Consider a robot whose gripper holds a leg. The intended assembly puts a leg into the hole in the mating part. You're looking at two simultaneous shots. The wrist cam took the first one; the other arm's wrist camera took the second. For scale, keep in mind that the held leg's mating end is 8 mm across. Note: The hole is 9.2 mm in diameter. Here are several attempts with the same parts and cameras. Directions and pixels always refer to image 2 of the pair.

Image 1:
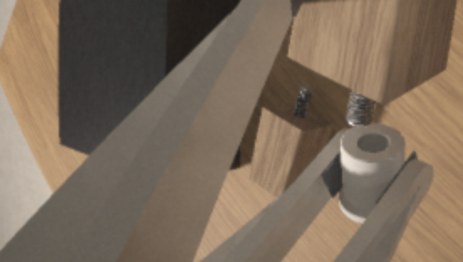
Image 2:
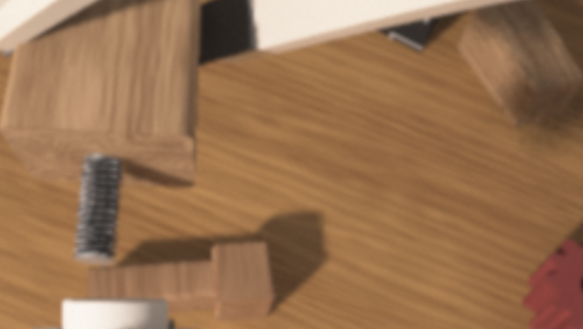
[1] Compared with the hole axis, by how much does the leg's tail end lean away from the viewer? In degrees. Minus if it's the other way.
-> +9.1

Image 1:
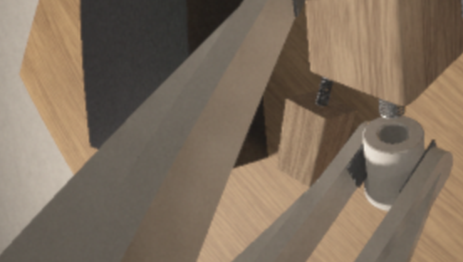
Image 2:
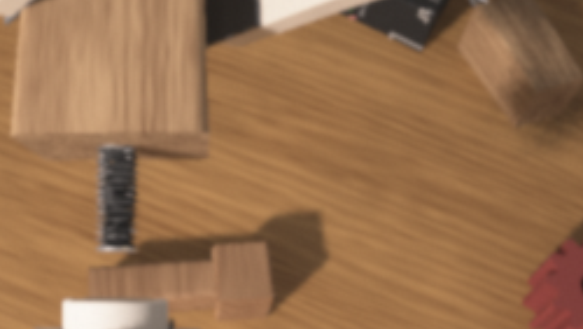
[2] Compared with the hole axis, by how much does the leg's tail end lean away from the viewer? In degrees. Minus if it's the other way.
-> 0.0

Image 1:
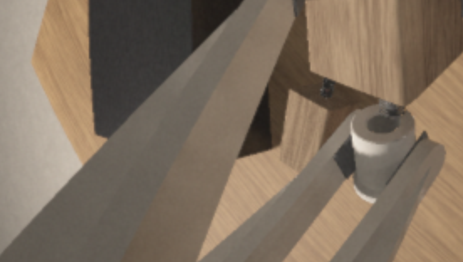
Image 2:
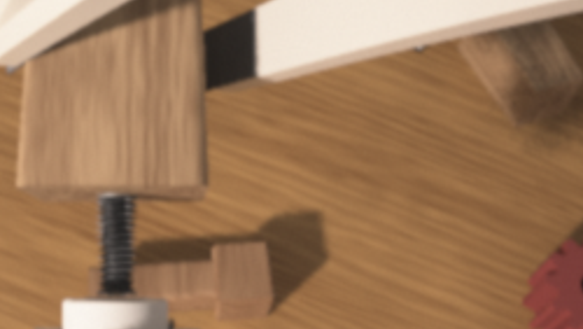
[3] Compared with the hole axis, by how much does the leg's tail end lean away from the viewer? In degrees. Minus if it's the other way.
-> 0.0

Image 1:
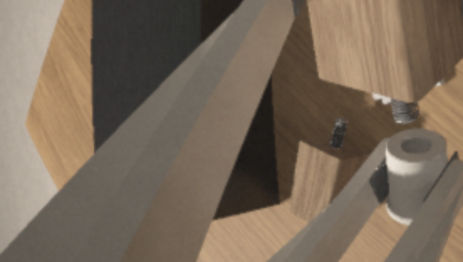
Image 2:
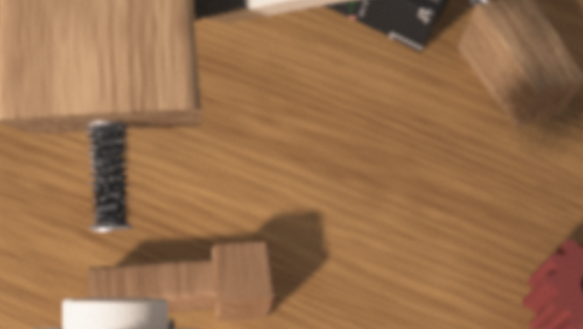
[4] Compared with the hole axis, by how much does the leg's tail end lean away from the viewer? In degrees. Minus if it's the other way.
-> -4.9
